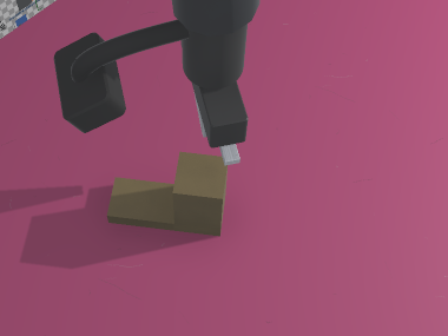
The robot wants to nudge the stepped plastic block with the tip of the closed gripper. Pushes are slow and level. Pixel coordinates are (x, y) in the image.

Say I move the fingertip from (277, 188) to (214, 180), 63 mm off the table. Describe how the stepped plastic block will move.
It slides along with almost no turn.
